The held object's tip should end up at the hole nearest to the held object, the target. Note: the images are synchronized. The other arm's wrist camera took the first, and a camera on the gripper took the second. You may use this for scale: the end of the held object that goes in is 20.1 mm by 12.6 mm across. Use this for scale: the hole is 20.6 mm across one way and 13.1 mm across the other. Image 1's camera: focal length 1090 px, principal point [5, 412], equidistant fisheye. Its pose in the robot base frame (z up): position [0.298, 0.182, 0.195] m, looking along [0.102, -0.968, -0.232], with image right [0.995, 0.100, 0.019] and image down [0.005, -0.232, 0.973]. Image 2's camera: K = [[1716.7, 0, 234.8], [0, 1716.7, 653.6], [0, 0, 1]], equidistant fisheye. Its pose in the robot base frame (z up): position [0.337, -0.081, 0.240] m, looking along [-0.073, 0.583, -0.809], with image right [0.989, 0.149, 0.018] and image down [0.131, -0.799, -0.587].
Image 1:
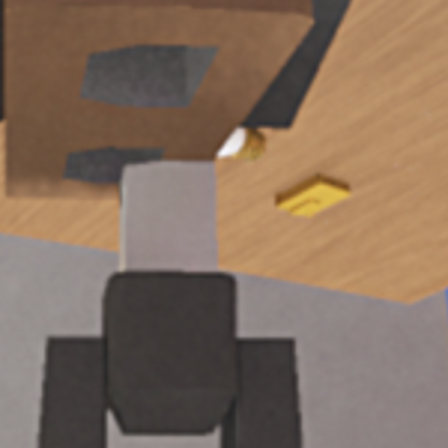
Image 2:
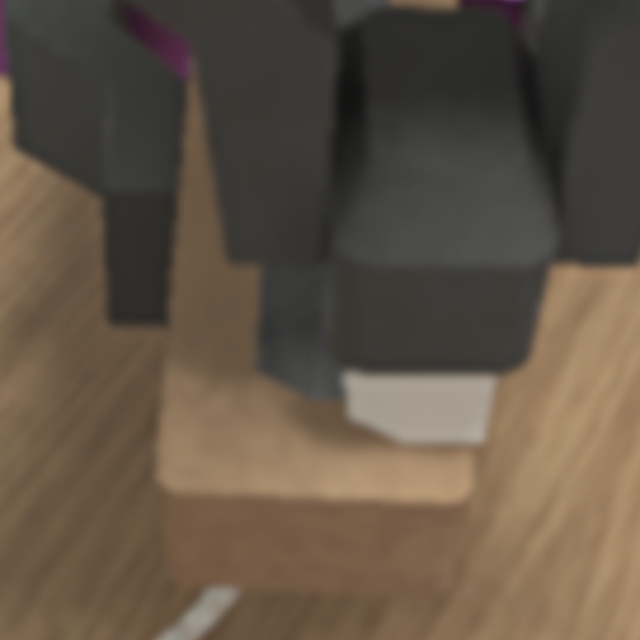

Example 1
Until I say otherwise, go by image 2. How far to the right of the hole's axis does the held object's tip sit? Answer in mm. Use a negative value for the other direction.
9
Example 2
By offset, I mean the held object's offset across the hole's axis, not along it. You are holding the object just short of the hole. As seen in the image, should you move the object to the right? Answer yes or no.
No
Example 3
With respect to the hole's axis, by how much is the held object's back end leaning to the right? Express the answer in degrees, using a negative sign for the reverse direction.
0
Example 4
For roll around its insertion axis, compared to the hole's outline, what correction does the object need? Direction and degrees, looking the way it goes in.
Clockwise 3°
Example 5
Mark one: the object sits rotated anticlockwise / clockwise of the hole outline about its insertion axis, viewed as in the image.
anticlockwise
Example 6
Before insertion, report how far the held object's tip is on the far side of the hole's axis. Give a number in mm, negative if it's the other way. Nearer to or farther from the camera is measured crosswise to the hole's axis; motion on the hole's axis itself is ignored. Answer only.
-4
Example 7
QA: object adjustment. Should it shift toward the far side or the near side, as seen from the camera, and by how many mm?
Far side, 4 mm
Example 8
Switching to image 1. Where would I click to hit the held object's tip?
[164, 177]
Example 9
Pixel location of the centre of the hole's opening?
[110, 166]
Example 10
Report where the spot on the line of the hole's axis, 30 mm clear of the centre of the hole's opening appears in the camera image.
[113, 375]
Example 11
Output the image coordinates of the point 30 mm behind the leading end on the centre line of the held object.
[165, 379]
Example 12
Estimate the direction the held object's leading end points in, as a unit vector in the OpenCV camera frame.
[0.01, -1.00, 0.03]
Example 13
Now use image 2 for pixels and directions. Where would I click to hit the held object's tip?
[410, 355]
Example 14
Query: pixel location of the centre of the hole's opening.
[324, 312]
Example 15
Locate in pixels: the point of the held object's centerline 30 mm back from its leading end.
[434, 151]
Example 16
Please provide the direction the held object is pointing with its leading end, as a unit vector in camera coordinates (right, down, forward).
[0.02, 0.41, 0.91]
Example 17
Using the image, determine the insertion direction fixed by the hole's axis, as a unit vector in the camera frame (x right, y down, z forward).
[0.01, 0.42, 0.91]
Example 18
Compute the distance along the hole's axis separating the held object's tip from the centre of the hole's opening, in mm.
0 mm
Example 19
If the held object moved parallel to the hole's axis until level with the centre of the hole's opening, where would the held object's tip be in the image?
[410, 357]
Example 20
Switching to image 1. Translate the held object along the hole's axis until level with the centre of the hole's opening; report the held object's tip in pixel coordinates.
[164, 176]
